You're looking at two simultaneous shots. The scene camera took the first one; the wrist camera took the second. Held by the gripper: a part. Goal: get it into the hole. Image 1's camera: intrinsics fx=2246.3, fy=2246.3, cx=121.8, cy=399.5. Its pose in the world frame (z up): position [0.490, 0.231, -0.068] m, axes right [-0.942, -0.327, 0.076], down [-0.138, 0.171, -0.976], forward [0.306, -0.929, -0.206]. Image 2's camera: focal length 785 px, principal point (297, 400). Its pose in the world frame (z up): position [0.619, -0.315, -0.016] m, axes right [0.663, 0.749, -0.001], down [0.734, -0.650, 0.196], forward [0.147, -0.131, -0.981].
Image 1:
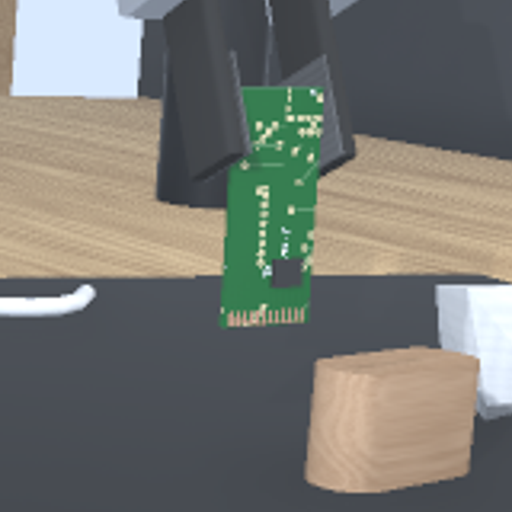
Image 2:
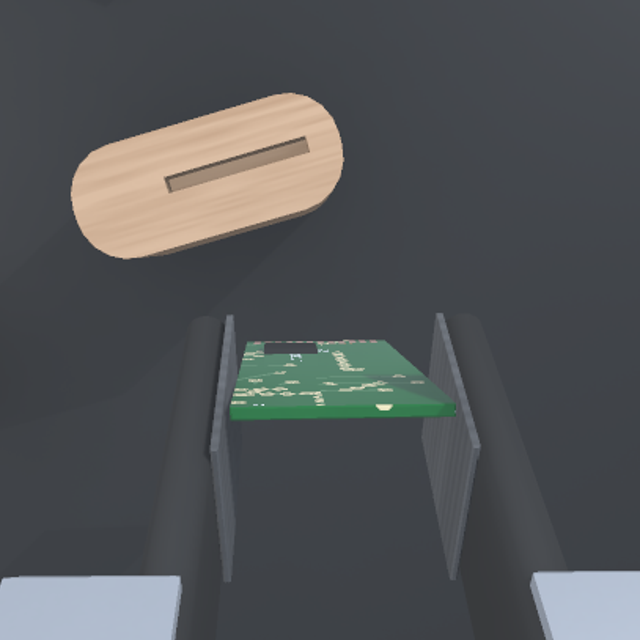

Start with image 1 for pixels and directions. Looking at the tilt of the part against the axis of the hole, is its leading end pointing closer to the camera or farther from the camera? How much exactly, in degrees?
1° farther
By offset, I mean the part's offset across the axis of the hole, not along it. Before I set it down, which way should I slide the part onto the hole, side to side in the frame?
Right
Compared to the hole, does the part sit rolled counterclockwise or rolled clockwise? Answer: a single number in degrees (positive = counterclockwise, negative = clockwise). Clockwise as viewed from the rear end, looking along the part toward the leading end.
-15
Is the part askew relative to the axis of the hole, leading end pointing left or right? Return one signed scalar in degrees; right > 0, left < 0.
1
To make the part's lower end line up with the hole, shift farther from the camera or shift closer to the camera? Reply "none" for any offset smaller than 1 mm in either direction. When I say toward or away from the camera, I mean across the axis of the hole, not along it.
Closer
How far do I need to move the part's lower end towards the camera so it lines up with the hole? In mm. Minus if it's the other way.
18.8
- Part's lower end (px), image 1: (264, 324)
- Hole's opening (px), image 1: (386, 363)
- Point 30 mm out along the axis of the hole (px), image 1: (398, 244)
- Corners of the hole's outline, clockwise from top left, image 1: (346, 367), (415, 358), (425, 360), (356, 369)
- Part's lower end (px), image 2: (316, 345)
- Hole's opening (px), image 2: (236, 164)
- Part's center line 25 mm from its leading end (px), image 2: (324, 364)
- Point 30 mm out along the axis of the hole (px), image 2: (221, 145)
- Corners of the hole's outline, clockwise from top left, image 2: (163, 177), (305, 135), (309, 152), (168, 193)
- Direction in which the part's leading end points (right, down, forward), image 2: [-0.03, -0.20, 0.98]
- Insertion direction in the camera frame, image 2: [0.00, -0.20, 0.98]
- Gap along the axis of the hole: 3.7 mm
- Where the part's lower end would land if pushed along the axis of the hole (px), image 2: (315, 342)
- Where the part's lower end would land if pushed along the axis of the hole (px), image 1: (262, 338)
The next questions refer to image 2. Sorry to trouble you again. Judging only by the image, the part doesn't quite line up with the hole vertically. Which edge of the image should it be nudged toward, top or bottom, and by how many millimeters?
Top, 33.8 mm
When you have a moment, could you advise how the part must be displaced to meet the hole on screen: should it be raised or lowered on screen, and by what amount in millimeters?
Raised, 33.8 mm
